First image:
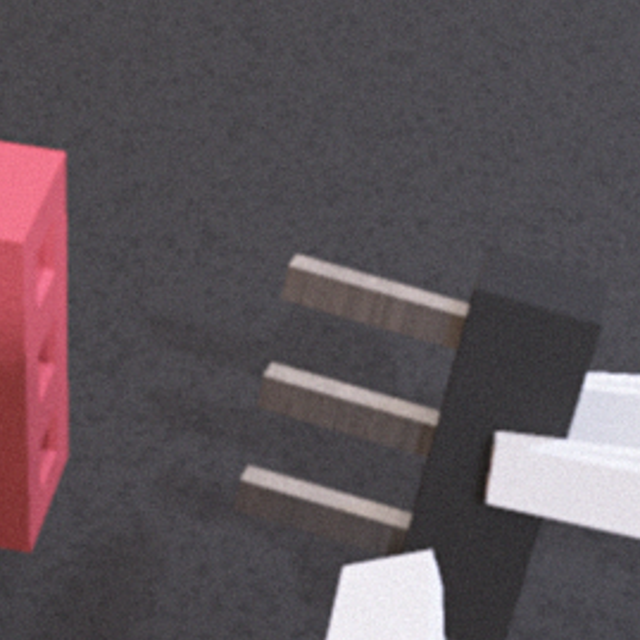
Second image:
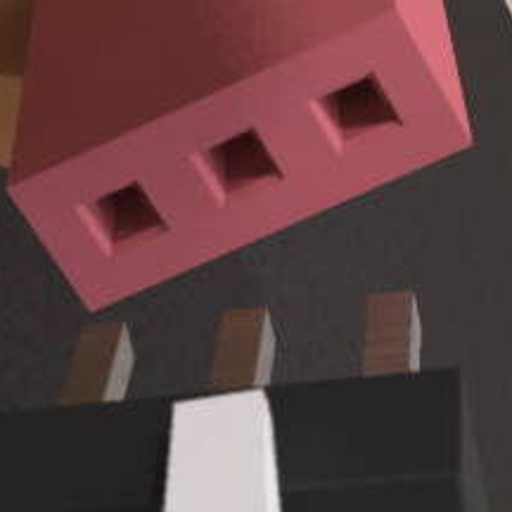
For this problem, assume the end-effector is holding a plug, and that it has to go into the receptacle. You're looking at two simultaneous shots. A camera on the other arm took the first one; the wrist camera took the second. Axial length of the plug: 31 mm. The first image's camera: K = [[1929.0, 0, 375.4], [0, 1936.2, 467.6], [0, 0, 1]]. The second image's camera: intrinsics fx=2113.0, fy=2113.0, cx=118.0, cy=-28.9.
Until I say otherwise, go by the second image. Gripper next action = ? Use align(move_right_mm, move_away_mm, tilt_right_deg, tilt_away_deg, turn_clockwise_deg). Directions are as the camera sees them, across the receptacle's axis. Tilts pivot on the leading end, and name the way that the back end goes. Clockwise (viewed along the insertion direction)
align(-0.7, -1.5, 6, 4, -16)
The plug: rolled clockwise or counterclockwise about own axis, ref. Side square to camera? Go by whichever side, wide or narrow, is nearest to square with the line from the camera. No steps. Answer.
counterclockwise
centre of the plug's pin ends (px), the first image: (264, 384)
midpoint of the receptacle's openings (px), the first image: (47, 359)
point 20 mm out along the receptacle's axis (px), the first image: (240, 391)
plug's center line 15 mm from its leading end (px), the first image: (405, 426)
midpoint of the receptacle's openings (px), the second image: (237, 167)
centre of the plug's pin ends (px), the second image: (249, 327)
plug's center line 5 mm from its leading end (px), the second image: (243, 361)
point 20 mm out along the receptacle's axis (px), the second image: (239, 297)
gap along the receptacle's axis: 22.1 mm
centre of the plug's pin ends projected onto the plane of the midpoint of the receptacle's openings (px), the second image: (245, 180)
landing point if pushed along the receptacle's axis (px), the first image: (51, 349)
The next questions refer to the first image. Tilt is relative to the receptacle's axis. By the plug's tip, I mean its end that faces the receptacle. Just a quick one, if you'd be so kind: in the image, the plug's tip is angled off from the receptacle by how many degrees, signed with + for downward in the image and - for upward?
-7°
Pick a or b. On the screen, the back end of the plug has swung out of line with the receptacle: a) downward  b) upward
a
